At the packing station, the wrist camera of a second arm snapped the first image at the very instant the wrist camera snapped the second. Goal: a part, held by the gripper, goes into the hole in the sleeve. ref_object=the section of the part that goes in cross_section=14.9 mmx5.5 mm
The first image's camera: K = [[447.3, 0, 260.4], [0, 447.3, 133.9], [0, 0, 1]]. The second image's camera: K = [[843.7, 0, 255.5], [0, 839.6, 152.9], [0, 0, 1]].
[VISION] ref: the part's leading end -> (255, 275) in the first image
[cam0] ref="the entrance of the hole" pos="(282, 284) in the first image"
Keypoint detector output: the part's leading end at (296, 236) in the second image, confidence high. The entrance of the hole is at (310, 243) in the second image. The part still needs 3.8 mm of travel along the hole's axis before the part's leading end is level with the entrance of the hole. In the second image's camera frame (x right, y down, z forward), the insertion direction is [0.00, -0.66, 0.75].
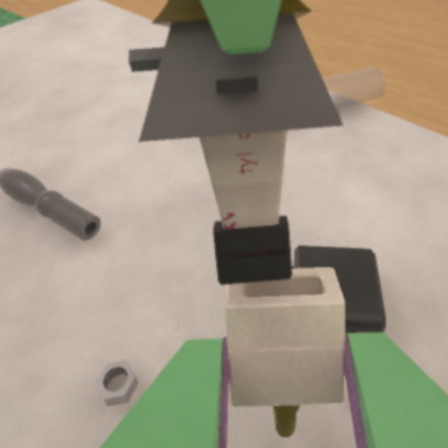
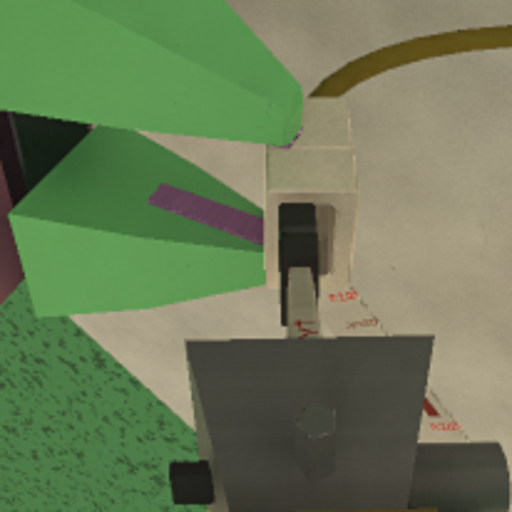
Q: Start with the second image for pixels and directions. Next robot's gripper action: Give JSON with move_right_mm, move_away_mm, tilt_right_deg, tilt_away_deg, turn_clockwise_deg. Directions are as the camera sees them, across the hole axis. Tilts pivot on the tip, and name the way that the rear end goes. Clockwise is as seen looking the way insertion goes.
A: {"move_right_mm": 2.1, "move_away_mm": 5.9, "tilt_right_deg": 0, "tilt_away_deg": 2, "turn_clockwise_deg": 2}
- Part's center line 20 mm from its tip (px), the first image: (247, 181)
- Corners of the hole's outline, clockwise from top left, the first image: (243, 277), (320, 274), (325, 293), (242, 296)
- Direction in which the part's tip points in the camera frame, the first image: [0.07, 0.98, 0.20]
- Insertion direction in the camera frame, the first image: [0.04, 0.98, 0.21]
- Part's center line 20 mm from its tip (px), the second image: (302, 341)
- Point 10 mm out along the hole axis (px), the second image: (313, 292)
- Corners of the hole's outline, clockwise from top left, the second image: (288, 206), (337, 206), (330, 277), (285, 277)
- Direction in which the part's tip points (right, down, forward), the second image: [-0.01, -0.63, 0.78]
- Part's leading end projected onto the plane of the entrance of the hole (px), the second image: (295, 218)
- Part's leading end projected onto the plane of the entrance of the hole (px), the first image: (255, 292)
